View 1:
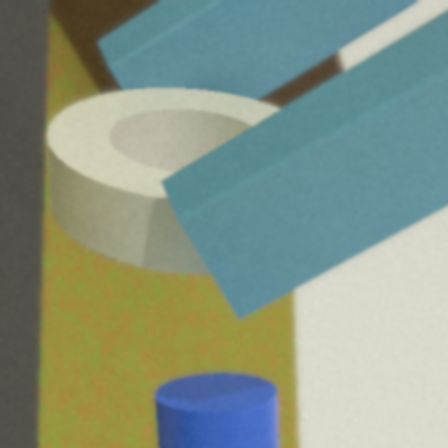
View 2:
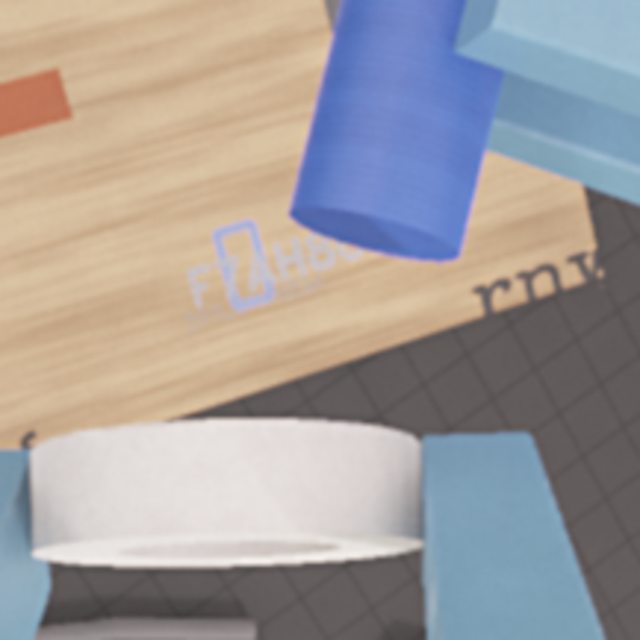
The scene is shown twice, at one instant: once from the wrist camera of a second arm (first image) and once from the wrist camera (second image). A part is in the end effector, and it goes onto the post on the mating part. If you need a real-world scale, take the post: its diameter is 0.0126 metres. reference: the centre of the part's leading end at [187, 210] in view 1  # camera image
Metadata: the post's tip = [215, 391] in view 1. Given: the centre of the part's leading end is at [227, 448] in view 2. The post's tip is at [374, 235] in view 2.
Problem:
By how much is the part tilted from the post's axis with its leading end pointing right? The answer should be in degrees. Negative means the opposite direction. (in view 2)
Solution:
-15
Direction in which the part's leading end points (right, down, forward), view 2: [-0.03, -0.99, 0.10]
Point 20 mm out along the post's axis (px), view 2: [307, 506]
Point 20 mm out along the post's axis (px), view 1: [205, 192]
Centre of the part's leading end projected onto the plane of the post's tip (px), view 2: [285, 215]
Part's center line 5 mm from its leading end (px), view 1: [189, 163]
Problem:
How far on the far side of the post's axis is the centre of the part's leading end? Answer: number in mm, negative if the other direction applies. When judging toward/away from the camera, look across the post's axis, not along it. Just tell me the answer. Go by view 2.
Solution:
1.1
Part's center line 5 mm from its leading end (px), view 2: [229, 517]
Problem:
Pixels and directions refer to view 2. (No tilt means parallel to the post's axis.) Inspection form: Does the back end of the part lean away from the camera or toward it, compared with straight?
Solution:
The back end leans 4° toward the camera.
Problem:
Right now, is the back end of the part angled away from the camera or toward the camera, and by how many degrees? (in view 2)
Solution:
Toward the camera, 4 degrees
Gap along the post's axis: 17.2 mm
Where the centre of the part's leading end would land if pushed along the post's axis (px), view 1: [196, 373]
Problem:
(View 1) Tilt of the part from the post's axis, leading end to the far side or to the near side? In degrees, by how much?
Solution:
Far side, 15°
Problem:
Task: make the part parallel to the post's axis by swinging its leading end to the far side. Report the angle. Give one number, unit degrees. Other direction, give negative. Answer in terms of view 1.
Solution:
-15
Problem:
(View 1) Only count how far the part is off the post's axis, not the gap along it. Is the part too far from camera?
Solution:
Yes
